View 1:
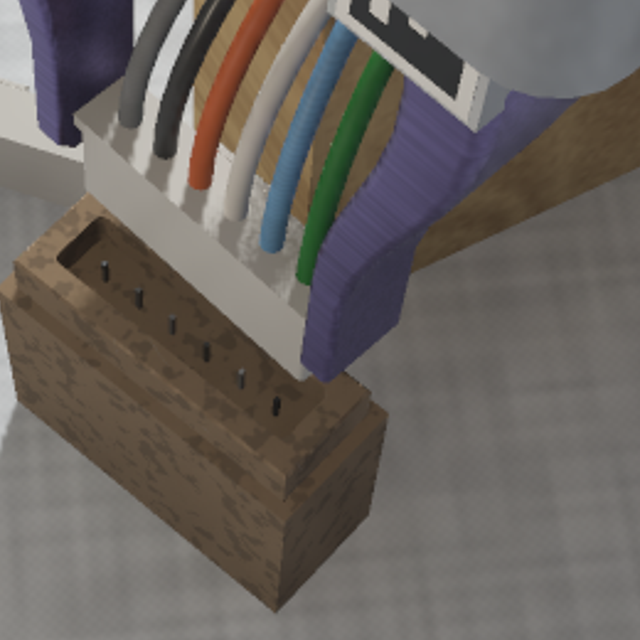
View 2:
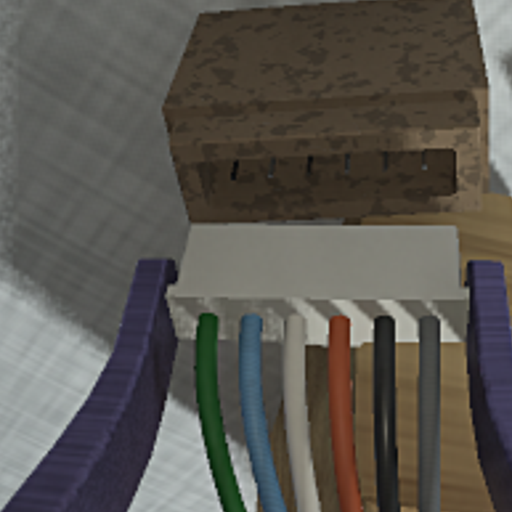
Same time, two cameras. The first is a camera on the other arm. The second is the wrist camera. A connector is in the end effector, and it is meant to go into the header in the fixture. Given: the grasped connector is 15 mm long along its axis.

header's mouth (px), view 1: [189, 324]
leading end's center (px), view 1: [213, 263]
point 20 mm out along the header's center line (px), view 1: [188, 241]
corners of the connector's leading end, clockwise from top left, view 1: [82, 187], [131, 149], [349, 342], [300, 384]
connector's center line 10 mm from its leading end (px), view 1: [216, 218]
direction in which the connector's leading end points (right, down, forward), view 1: [-0.03, 0.42, 0.91]
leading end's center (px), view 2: [323, 244]
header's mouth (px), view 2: [326, 179]
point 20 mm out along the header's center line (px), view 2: [318, 270]
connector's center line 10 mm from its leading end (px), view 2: [319, 295]
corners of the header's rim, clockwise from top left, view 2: [195, 162], [456, 147], [457, 195], [207, 208]
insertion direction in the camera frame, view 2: [0.00, -0.59, 0.81]
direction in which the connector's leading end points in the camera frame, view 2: [0.00, -0.62, 0.78]
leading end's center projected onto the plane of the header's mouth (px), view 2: [327, 199]
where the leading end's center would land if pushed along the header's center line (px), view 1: [213, 305]
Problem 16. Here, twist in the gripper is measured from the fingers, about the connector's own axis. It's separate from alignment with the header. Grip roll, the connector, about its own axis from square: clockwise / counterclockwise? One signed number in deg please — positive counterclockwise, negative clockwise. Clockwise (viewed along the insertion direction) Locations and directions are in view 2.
0
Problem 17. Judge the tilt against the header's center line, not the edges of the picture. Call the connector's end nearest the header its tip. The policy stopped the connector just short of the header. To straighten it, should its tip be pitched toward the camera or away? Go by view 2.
Its tip should be pitched away from the camera.
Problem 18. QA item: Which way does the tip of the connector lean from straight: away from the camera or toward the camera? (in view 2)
The tip leans 2° toward the camera.
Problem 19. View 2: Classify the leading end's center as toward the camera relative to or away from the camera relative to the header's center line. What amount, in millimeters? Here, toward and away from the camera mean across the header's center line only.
away, 4 mm
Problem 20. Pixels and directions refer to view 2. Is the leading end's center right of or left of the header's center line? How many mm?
0 mm
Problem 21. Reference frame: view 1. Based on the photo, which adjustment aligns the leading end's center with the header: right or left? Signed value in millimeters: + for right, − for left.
-3
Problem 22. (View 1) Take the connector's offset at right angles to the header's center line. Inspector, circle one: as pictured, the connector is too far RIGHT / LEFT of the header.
Right
